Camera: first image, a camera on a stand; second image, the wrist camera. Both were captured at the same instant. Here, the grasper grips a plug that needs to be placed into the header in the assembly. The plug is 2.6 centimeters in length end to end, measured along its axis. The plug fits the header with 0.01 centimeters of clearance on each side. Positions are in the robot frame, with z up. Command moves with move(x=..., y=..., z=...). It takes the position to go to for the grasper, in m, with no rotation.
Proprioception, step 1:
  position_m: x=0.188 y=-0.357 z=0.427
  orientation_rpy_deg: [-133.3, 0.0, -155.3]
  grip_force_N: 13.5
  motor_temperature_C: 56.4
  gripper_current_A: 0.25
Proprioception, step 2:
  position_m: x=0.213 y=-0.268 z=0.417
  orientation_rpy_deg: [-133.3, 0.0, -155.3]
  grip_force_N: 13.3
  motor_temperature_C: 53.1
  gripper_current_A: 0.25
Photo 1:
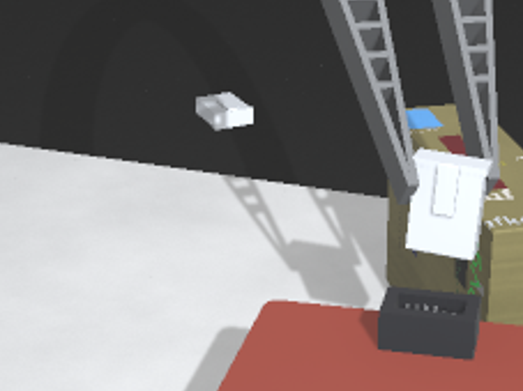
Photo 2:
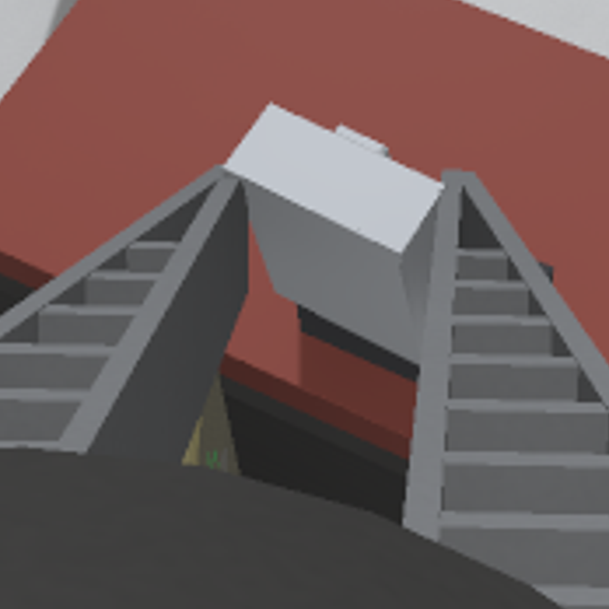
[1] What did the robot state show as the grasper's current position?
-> x=0.213 y=-0.268 z=0.417
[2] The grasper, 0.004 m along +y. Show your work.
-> Now at x=0.213 y=-0.268 z=0.417
Move by x=0.000 y=0.004 z=0.000
x: 0.213 + 0.000 = 0.213
y: -0.268 + 0.004 = -0.264
z: 0.417 + 0.000 = 0.417
Final answer: move(x=0.213, y=-0.264, z=0.417)
